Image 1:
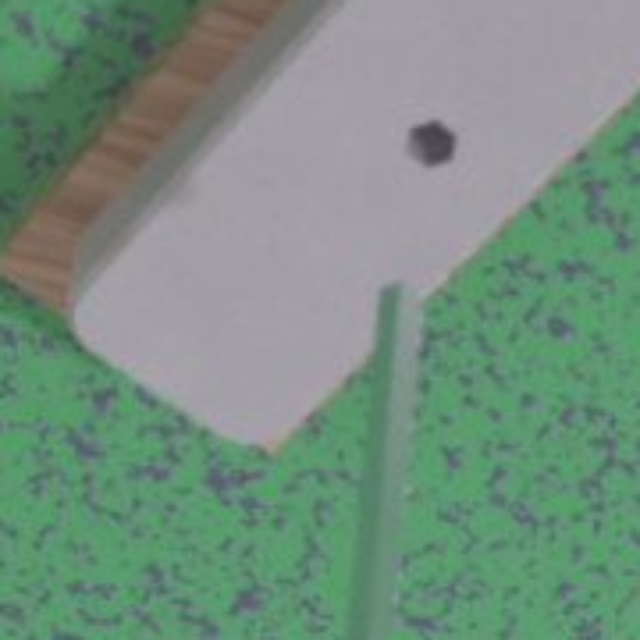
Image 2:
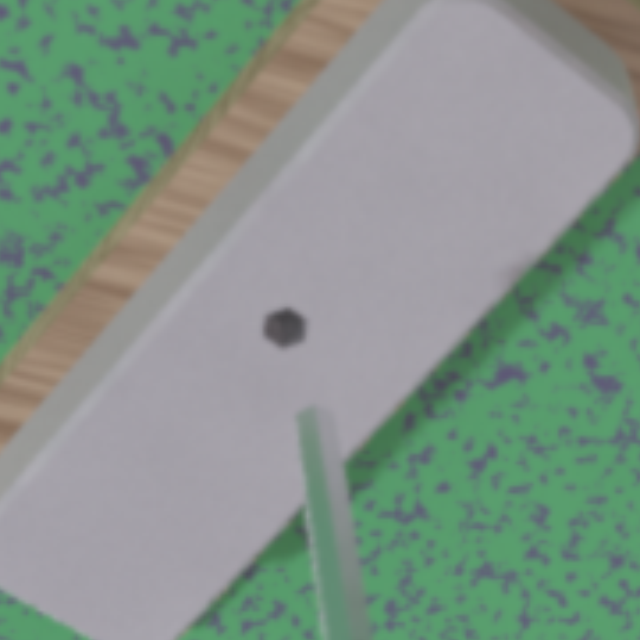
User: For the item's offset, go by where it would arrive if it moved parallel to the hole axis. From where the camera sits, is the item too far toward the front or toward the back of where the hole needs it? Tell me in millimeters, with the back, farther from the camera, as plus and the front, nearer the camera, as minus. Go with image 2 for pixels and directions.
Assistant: -2.3 mm
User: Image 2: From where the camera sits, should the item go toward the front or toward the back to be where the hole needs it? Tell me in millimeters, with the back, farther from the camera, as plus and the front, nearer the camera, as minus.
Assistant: +2.3 mm
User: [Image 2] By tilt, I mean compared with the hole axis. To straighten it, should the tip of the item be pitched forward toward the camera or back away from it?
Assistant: The tip should be pitched forward toward the camera.
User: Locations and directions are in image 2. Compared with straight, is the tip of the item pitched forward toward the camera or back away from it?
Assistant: The tip is pitched back away from the camera.
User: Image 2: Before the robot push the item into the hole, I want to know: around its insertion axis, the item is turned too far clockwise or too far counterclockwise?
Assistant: Too far counterclockwise
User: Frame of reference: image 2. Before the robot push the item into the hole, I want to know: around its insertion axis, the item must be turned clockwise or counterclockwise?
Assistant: Clockwise
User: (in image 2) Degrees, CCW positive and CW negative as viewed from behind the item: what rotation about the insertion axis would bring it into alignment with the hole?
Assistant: -8°
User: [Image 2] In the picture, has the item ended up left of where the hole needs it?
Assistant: No
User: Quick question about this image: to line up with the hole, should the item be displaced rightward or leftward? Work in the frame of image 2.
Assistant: It should be displaced leftward.
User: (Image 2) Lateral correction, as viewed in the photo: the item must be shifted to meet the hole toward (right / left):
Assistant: Left
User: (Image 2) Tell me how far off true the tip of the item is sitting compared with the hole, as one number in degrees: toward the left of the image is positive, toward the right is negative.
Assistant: 3°
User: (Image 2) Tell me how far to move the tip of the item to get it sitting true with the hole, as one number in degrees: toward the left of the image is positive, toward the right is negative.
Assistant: -3°
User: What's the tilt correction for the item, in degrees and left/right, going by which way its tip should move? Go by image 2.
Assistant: 3° right
